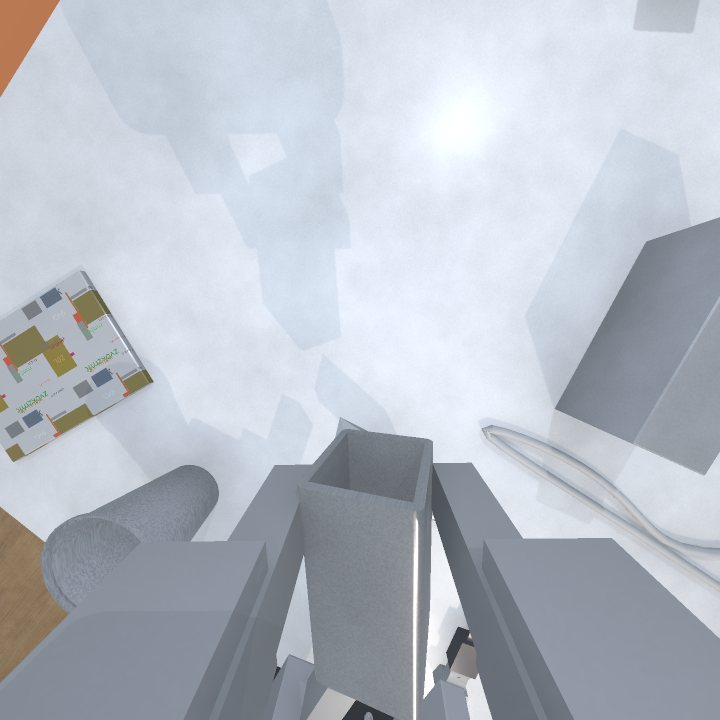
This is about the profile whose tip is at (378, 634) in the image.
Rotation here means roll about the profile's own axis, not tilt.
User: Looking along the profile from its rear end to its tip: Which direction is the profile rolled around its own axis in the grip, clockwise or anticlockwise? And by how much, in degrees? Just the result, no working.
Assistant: Clockwise, 17°
